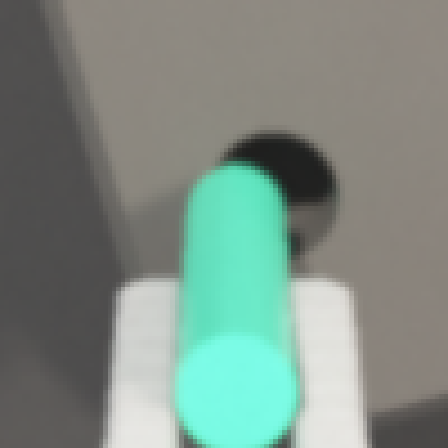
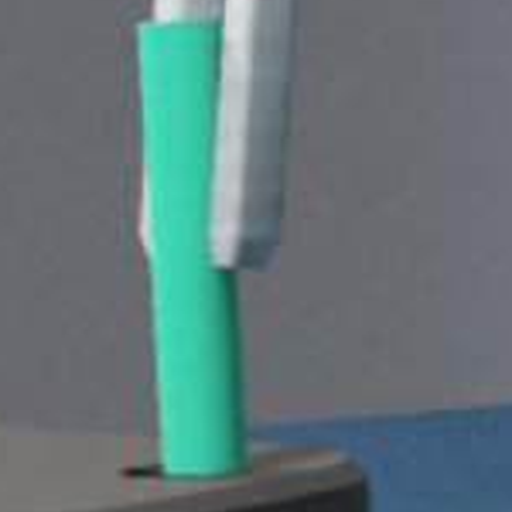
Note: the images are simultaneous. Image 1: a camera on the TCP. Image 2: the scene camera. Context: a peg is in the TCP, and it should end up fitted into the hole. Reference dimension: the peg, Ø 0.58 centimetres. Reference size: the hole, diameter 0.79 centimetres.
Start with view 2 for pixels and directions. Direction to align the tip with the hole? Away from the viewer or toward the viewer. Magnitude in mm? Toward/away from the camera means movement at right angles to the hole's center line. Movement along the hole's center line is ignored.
1.4 mm away

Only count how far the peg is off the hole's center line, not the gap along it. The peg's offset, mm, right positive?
2.1 mm

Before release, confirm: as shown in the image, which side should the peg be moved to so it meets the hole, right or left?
Left

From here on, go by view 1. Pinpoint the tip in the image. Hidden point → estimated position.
[235, 214]

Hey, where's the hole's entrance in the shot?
[273, 196]

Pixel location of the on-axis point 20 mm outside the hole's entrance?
[273, 304]

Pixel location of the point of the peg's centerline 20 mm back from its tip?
[235, 324]

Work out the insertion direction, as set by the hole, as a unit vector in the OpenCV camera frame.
[0.04, -0.03, 1.00]

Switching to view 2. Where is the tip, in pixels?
[205, 469]

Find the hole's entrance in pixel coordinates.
[175, 470]

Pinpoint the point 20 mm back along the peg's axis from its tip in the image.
[189, 174]

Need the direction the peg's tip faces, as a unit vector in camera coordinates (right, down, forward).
[0.06, 0.99, 0.14]

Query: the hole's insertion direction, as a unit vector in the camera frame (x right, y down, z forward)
[0.05, 0.99, 0.15]

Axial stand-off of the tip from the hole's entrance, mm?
0.2 mm

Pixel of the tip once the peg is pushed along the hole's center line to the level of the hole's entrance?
[205, 472]

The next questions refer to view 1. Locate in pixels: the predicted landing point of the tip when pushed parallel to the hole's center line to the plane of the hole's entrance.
[235, 213]
